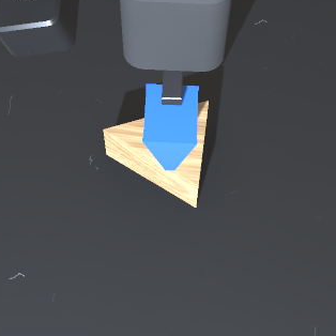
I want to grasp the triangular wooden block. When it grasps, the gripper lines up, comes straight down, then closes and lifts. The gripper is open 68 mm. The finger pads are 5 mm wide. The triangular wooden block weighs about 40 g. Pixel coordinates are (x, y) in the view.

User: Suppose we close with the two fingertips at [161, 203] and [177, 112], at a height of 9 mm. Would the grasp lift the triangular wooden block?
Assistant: Yes
